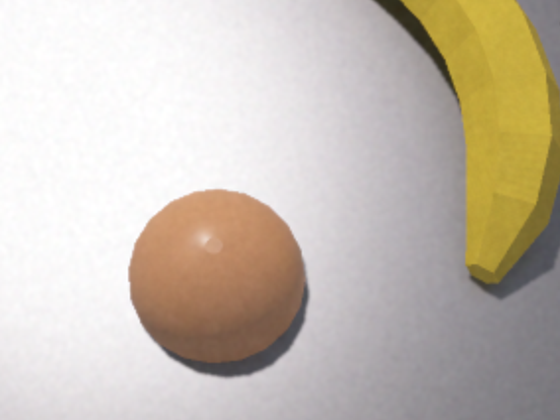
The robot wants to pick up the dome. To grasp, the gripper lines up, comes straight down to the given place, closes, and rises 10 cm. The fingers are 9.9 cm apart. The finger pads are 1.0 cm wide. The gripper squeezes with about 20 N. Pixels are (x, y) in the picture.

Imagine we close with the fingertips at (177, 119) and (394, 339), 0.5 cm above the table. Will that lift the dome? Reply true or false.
false
